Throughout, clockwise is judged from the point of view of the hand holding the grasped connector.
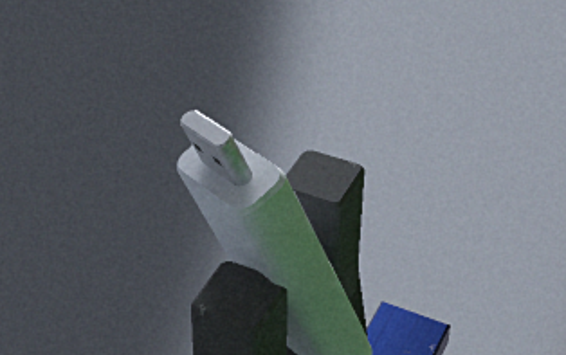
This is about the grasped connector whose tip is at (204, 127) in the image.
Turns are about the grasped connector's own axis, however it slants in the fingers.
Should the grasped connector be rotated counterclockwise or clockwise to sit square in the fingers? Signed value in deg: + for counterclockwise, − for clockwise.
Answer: -27

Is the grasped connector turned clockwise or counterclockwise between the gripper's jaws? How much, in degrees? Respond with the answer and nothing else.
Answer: Counterclockwise, 27°
